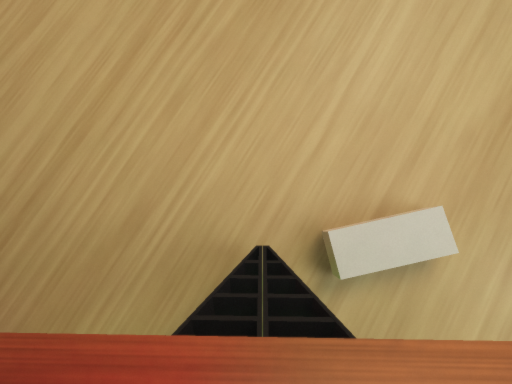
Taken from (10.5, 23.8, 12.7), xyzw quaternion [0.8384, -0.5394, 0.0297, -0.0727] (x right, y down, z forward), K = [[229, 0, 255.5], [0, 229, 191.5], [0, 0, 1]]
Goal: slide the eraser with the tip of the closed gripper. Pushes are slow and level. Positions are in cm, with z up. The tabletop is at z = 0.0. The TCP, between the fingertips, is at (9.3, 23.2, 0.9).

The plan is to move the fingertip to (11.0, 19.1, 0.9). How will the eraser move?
It slides, and turns counterclockwise by about 10° (seen from above).

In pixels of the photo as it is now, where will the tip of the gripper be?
(353, 258)

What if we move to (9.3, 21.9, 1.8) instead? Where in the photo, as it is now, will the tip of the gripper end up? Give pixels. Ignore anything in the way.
(288, 268)
